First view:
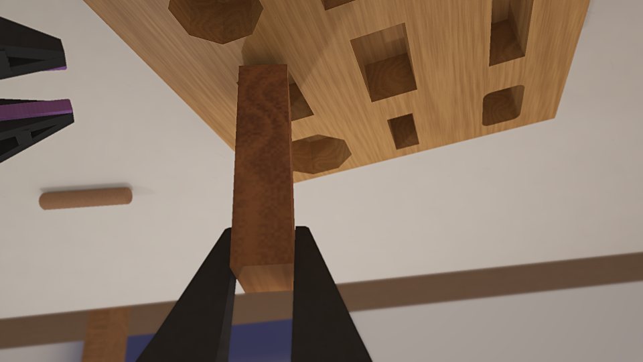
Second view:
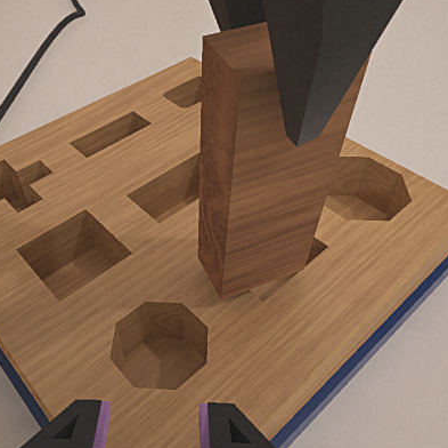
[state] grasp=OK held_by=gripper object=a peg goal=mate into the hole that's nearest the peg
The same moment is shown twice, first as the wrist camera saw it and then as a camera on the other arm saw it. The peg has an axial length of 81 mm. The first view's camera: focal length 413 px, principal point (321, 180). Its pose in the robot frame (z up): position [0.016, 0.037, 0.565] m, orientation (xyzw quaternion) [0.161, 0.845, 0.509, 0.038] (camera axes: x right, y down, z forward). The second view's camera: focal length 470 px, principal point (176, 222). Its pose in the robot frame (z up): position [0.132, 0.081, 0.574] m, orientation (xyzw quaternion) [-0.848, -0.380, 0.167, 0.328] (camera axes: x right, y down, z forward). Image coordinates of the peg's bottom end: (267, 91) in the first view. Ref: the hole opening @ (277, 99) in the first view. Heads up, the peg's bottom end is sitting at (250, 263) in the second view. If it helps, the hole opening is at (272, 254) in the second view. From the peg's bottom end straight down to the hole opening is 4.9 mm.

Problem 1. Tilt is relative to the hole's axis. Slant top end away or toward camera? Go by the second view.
away

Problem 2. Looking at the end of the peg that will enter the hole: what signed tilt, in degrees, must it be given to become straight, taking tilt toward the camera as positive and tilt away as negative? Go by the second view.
2°

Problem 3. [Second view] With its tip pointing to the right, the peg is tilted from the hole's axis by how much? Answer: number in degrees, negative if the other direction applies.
-1

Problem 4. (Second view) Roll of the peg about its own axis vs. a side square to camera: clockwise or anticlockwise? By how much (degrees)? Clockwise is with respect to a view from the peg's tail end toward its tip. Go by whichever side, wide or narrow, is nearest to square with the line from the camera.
35° anticlockwise

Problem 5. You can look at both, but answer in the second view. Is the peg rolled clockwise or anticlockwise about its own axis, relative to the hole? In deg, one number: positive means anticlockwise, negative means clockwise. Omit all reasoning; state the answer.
-19

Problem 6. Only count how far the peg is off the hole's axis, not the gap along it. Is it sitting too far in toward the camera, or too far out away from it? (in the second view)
Too far in toward the camera
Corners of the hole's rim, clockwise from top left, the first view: (236, 82), (286, 66), (314, 114), (270, 127)
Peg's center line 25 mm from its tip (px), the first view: (266, 139)
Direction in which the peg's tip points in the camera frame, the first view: [-0.06, -0.87, 0.48]
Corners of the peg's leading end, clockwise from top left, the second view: (197, 257), (276, 230), (303, 269), (221, 300)
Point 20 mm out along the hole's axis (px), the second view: (279, 215)
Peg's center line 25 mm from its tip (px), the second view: (258, 214)
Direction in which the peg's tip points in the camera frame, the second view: [0.02, 0.66, 0.75]
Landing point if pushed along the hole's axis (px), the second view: (249, 271)
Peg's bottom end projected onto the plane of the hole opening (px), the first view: (266, 82)

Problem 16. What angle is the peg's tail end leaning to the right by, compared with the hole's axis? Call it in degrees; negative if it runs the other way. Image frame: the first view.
-2

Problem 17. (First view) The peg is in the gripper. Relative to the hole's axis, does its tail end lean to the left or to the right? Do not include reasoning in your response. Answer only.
Left

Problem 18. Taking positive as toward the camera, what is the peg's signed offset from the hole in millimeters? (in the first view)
+11 mm
